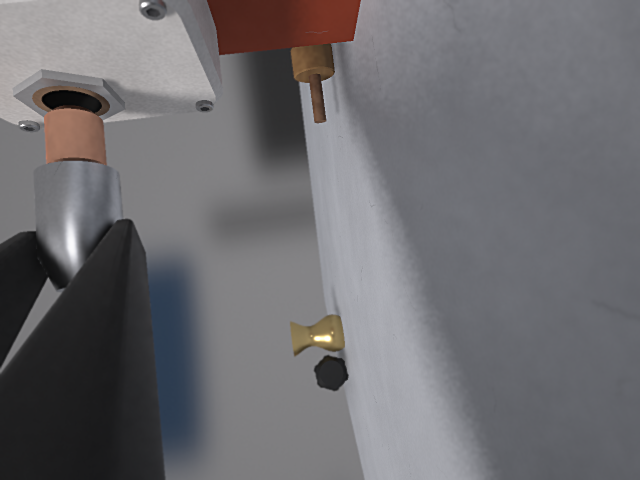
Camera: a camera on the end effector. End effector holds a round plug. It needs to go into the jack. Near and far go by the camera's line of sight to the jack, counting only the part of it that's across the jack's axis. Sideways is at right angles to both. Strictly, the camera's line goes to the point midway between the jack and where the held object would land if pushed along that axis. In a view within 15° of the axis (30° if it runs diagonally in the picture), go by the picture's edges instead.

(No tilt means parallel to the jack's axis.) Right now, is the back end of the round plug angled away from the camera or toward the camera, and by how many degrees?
Toward the camera, 2 degrees

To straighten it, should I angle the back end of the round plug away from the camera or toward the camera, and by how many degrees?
Away from the camera, 2 degrees

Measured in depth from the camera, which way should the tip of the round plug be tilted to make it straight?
Toward the camera
